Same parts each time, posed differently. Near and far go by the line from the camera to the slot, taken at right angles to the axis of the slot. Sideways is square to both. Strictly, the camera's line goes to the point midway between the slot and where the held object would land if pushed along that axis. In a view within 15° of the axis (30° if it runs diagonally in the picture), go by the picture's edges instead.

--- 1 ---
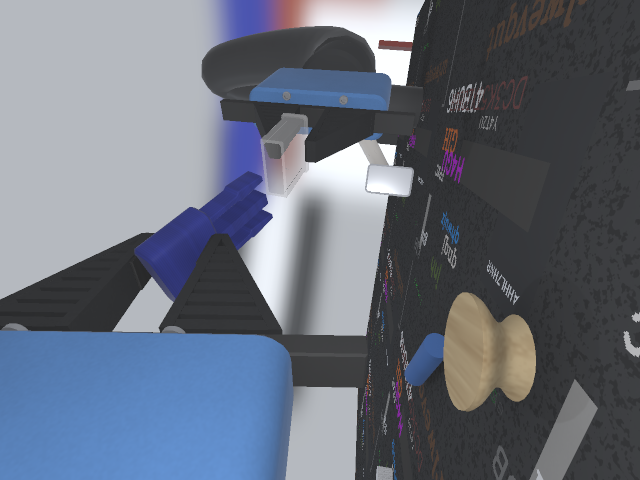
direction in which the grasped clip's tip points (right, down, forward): [0.58, -0.64, 0.51]
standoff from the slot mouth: 19.5 mm

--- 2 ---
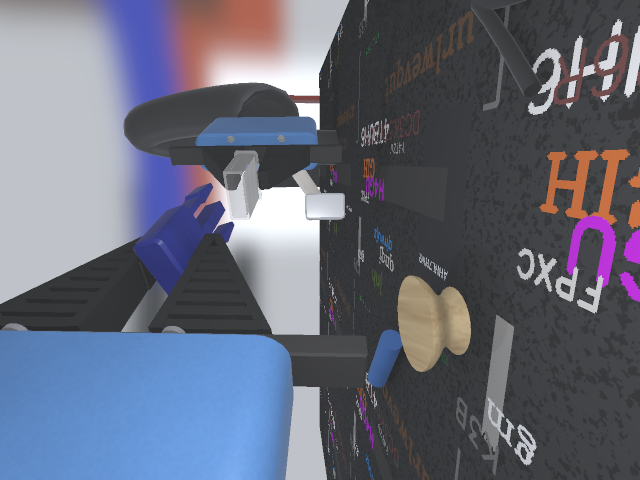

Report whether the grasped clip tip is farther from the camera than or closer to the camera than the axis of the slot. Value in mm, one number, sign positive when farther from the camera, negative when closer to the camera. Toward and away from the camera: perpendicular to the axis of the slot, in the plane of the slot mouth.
-5.0
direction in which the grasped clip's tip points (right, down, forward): [0.03, -0.53, 0.85]
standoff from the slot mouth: 27.1 mm

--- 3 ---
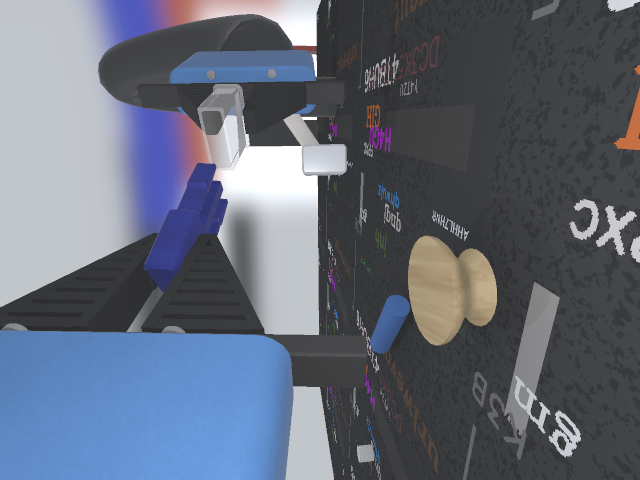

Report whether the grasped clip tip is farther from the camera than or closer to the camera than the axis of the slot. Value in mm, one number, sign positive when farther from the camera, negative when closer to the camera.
10.8
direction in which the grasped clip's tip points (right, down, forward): [0.07, -0.79, 0.61]
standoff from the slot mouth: 13.1 mm

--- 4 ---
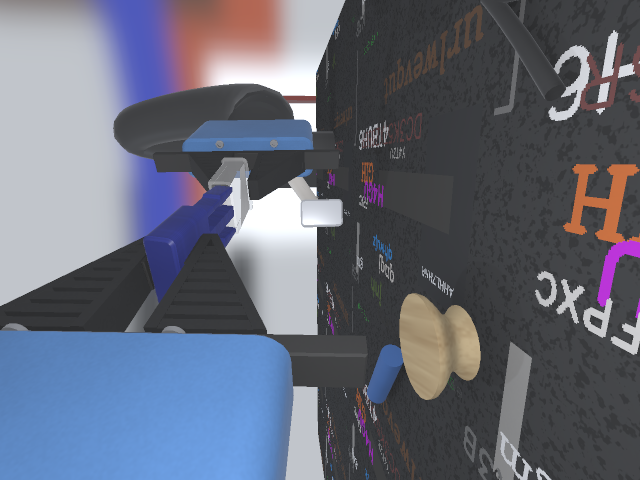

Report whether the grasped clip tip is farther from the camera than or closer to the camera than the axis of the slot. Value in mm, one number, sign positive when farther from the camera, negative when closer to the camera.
-6.7
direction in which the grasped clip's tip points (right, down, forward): [0.14, -0.50, 0.85]
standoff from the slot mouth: 10.4 mm

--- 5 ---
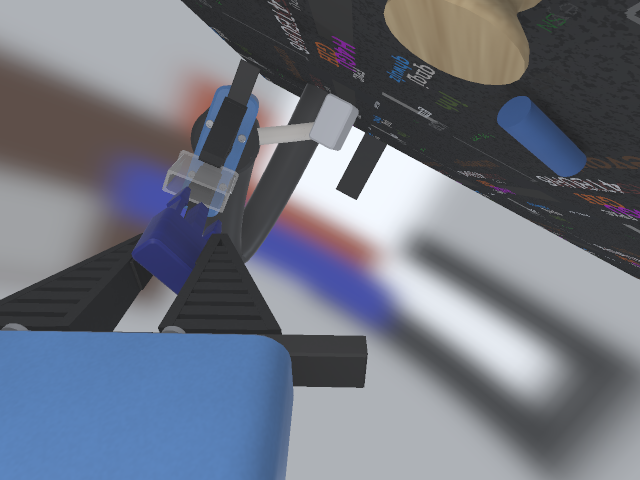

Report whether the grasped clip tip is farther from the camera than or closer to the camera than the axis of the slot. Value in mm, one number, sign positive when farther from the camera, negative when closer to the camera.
3.9
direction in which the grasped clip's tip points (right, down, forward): [-0.16, -0.50, 0.85]
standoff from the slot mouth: 7.0 mm

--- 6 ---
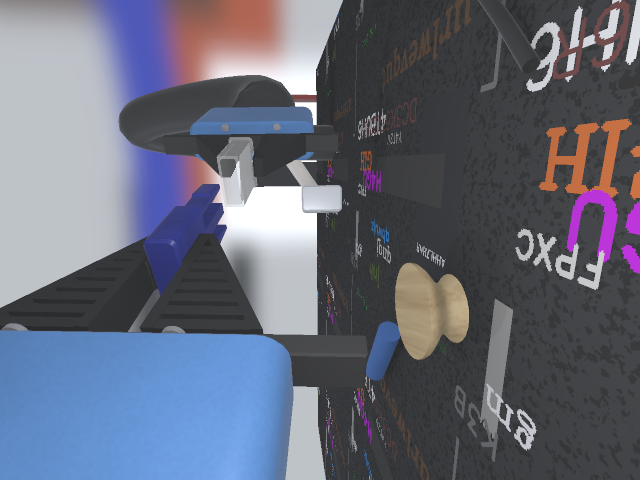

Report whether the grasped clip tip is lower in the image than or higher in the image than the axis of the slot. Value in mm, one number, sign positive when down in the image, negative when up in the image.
0.0
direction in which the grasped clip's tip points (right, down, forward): [0.03, -0.53, 0.85]
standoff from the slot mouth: 28.0 mm

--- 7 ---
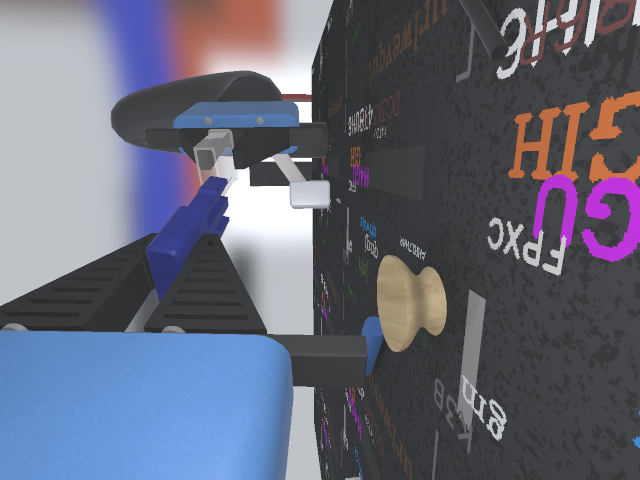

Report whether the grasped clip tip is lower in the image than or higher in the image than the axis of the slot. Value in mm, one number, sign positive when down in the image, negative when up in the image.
0.0
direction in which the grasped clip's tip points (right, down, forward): [0.10, -0.62, 0.78]
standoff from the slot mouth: 29.5 mm

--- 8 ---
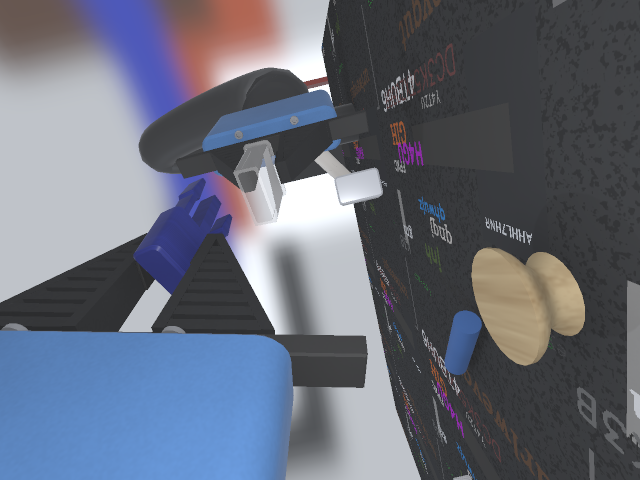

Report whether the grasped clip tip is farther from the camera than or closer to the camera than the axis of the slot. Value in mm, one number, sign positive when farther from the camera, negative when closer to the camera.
10.5
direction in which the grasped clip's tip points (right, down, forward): [-0.02, -0.60, 0.80]
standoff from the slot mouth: 1.4 mm
